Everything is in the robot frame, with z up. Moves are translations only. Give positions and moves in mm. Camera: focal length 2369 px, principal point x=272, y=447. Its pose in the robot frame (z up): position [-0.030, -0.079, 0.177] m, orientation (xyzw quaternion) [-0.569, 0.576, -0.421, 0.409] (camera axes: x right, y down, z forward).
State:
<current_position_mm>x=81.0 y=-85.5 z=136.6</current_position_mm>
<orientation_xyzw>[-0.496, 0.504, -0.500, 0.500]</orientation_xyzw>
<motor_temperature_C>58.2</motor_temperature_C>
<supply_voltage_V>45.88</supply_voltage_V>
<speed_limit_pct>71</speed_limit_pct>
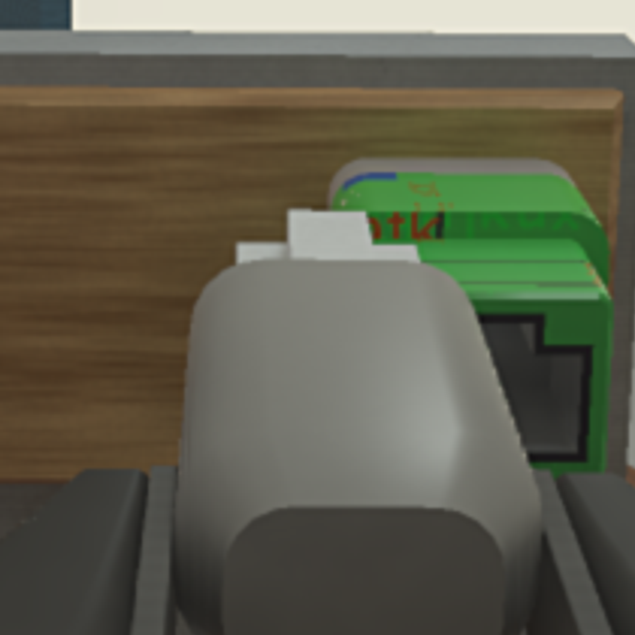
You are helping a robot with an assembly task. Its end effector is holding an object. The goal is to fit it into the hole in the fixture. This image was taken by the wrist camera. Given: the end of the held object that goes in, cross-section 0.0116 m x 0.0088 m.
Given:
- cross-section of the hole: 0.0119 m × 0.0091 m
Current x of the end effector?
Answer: 81.0 mm
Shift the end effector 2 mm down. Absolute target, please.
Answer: x=81.0 y=-85.5 z=134.6
